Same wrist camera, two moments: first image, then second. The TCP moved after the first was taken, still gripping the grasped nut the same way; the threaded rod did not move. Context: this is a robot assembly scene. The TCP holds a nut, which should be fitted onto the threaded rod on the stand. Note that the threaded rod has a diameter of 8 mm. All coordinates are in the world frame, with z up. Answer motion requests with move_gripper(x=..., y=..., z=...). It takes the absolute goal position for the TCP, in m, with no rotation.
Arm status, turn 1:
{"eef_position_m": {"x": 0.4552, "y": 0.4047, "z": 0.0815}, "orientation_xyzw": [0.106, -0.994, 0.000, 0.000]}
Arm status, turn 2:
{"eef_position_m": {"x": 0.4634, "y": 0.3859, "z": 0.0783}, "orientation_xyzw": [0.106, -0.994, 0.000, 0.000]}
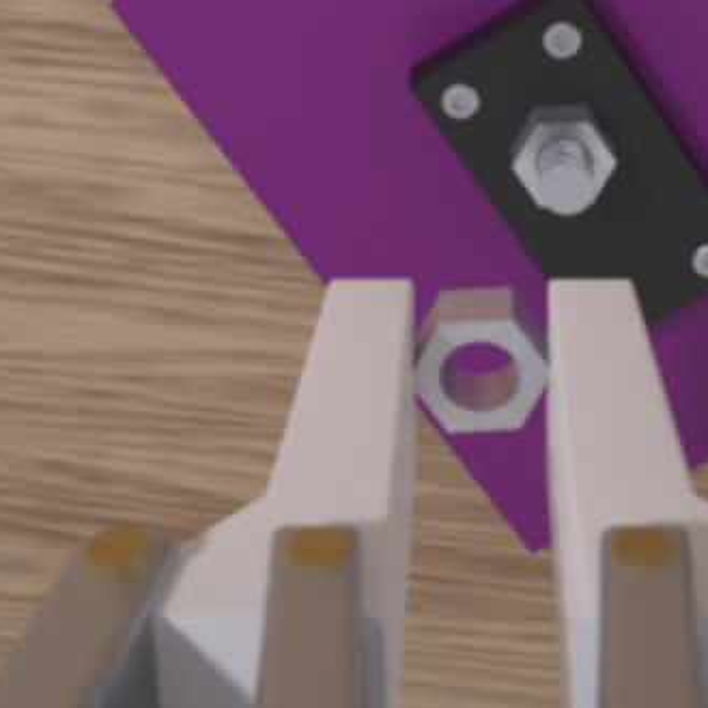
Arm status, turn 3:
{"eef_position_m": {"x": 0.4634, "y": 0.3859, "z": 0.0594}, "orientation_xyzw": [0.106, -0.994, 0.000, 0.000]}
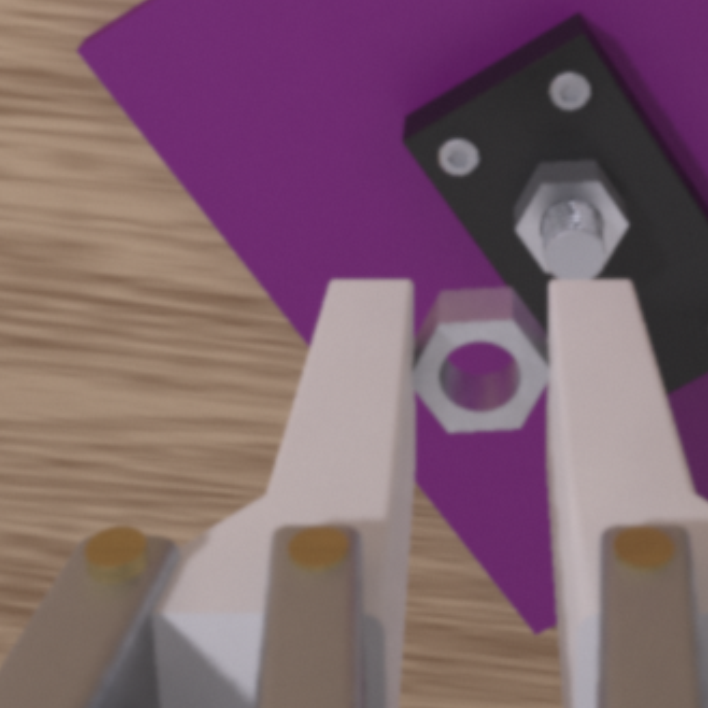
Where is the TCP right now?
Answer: {"x": 0.4634, "y": 0.3859, "z": 0.0594}
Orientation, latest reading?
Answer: [0.106, -0.994, 0.000, 0.000]
